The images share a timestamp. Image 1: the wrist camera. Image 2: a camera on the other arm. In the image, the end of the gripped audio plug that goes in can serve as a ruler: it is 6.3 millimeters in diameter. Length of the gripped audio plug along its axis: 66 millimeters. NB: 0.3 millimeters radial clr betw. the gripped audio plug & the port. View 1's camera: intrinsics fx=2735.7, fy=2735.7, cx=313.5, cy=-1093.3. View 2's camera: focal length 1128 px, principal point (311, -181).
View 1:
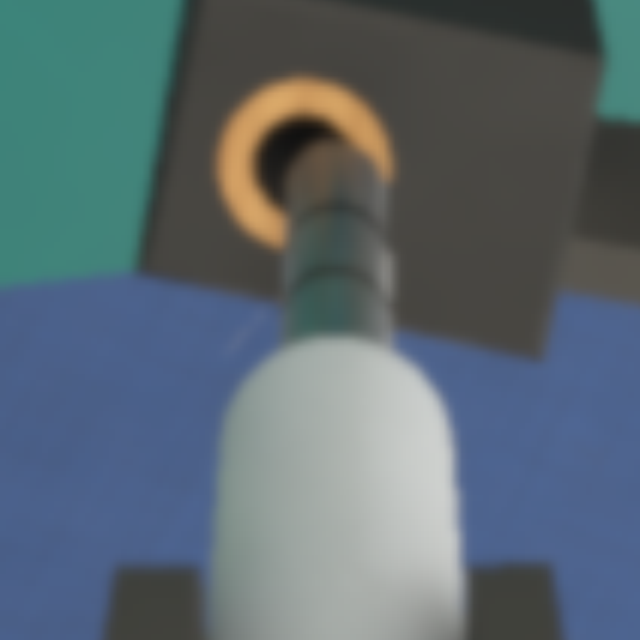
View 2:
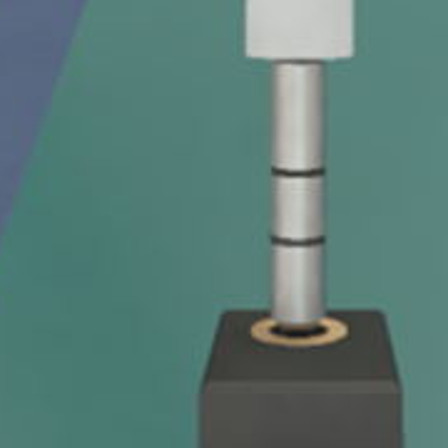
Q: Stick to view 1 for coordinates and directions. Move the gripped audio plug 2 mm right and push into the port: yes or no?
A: No. That move goes the wrong way. Move the gripped audio plug 2 mm left. Then slide it straight in.
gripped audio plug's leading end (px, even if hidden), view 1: (336, 183)
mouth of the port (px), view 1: (304, 165)
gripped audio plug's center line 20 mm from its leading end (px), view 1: (336, 351)
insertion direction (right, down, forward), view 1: [0.02, -0.01, 1.00]
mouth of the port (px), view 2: (298, 330)
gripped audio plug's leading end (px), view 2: (298, 323)
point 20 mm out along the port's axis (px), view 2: (298, 151)
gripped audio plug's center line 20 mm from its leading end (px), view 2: (298, 142)
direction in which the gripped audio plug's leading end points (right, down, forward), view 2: [0.00, 0.99, -0.14]
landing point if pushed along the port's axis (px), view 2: (297, 335)
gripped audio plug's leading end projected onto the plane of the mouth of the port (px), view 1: (336, 173)
